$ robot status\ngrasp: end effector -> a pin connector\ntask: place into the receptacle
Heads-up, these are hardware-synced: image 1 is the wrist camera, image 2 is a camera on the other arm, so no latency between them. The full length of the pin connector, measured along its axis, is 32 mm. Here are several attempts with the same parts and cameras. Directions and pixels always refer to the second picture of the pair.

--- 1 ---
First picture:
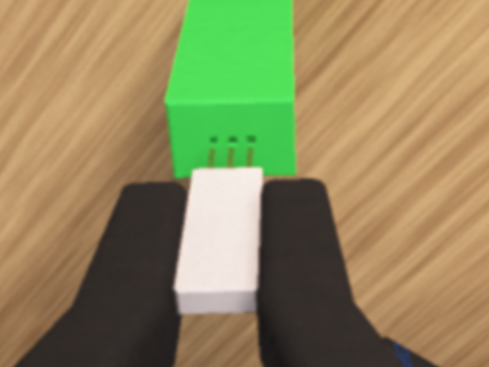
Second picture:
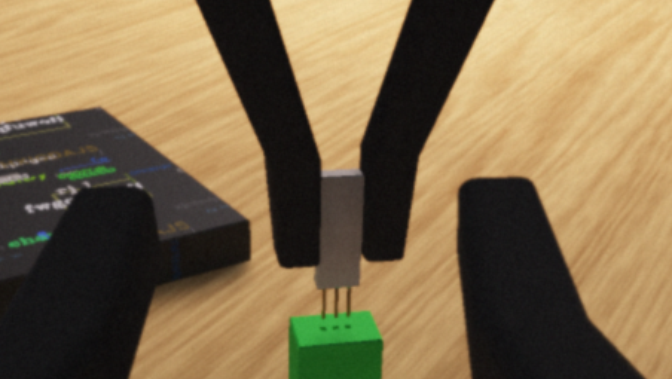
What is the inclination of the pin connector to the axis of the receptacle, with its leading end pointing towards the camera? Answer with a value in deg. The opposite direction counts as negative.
0

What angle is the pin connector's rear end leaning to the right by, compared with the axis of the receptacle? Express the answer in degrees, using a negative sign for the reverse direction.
0

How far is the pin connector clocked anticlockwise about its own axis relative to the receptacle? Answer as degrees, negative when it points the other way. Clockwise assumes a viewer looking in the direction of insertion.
0

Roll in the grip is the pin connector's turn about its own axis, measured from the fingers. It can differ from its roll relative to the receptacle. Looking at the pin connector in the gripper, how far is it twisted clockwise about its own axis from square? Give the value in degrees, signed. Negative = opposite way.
0

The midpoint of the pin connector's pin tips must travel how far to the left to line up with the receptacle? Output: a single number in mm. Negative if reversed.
0

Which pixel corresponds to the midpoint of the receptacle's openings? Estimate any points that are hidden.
[335, 327]

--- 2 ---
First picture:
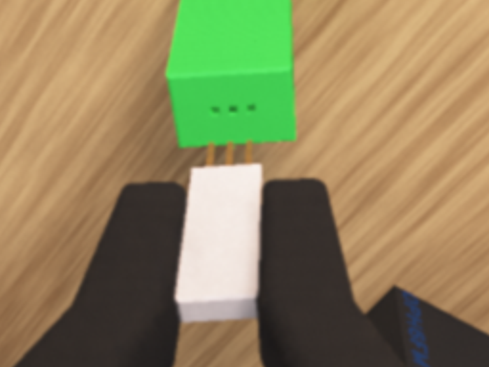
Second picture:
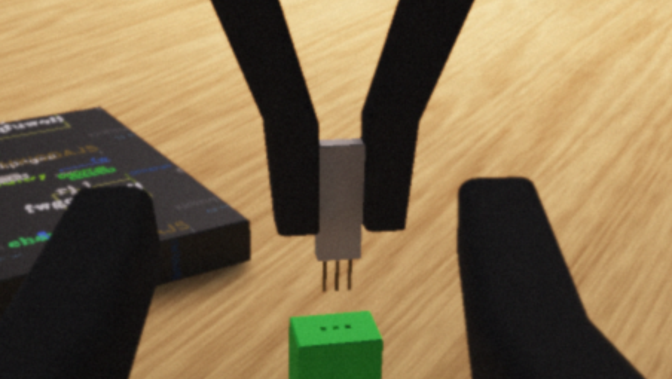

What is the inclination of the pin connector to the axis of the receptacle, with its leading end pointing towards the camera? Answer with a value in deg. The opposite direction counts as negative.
0

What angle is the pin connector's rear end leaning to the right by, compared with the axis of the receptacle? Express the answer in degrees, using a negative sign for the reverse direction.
0

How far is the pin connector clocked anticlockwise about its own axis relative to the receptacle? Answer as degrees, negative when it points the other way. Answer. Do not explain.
0

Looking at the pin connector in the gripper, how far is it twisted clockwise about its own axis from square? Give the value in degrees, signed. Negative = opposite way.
-2

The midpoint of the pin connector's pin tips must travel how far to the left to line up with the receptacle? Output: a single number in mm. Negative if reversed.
0

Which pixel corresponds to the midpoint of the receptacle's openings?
[335, 327]

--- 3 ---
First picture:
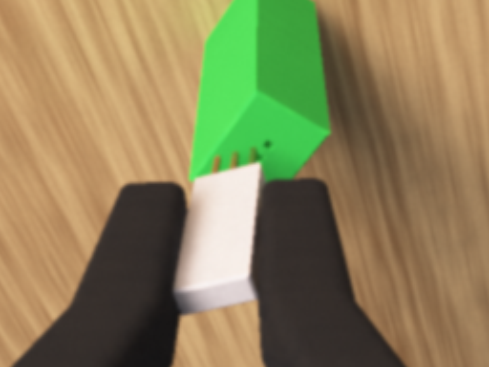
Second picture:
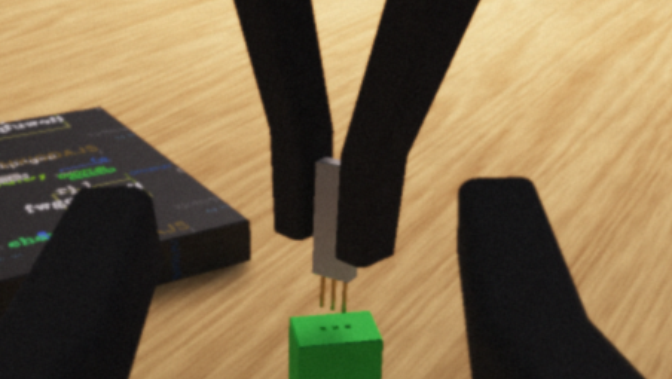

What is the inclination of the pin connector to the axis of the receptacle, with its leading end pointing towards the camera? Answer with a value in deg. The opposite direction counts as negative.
5

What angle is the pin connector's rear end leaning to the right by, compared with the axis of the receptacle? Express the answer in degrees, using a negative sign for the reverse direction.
1

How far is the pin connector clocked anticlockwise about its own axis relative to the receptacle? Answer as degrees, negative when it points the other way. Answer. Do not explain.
-40

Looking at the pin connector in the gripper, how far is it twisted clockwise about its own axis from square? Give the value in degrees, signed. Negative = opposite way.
-15

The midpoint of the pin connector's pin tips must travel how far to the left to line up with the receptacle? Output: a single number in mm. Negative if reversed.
-1

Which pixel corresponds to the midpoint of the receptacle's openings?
[335, 327]

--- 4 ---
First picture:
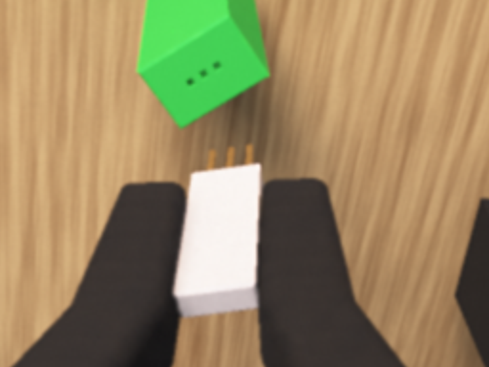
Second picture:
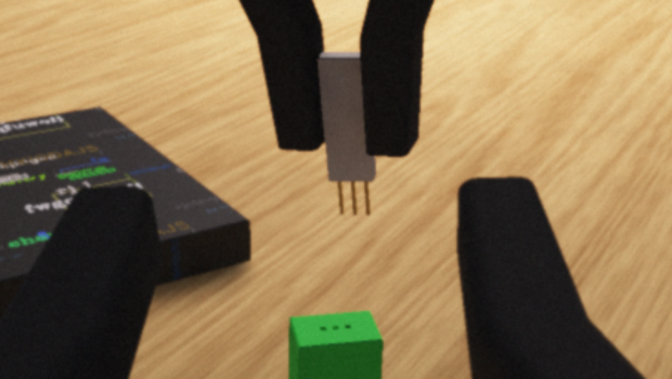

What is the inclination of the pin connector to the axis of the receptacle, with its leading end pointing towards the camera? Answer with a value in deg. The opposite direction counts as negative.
-2

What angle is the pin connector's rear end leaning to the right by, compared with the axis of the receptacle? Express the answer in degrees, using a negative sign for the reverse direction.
-6

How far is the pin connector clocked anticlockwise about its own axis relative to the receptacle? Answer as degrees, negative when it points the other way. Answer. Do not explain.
-22

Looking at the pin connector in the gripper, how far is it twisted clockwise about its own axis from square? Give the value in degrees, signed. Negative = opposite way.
-8

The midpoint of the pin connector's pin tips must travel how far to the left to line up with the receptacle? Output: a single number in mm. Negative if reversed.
3

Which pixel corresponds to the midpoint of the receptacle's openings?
[335, 327]
